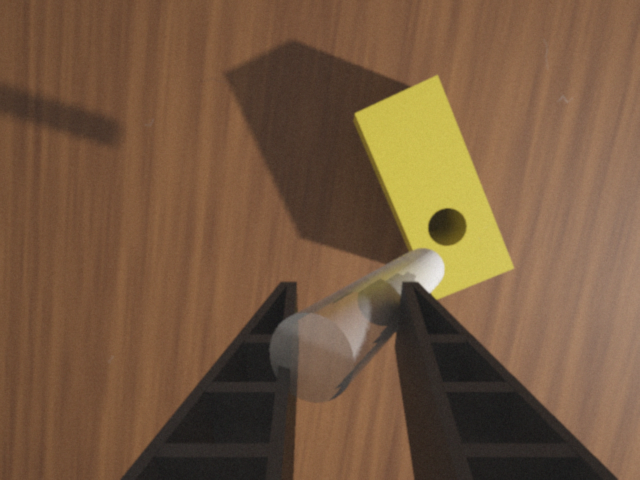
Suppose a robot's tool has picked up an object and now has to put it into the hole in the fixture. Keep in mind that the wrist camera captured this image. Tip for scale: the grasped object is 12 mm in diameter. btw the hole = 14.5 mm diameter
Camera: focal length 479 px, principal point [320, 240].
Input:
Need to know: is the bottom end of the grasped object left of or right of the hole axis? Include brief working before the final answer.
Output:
Tip at [423, 268], hole at [447, 227]
Gap along the axis ≈ 45.1 mm
Pushed straight in, it lands at [404, 240]
Its miss has a component of 42.0 px left
Scale that way ≈ 2.68 px/mm
Offset = 42.0 / 2.68 = 15.7 mm
So: Left
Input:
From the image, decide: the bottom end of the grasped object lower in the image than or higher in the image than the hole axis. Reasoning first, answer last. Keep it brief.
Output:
Tip at [423, 268], hole at [447, 227]
Gap along the axis ≈ 45.1 mm
Pushed straight in, it lands at [404, 240]
Its miss has a component of 13.5 px down in the image
Scale that way ≈ 2.62 px/mm
Offset = 13.5 / 2.62 = 5.2 mm
So: Lower
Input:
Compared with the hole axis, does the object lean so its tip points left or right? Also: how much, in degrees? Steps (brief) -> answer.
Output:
Tip at [423, 268]
50 mm back along its center line: [376, 305]
If it were straight, that would be at [465, 331]
The difference has a component of 88.3 px left
At about 5.39 px/mm, that's 88.3 / 5.39 = 16.4 mm
Its rear end leans asin(16.4 / 50) = 19° that way, so its tip points right
So: Right, 19°
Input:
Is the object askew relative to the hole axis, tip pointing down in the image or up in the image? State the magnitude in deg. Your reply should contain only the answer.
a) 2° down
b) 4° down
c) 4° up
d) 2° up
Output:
b
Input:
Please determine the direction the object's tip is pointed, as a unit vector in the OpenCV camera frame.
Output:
[0.38, -0.09, 0.92]
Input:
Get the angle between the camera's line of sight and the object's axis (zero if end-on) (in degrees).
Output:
13°
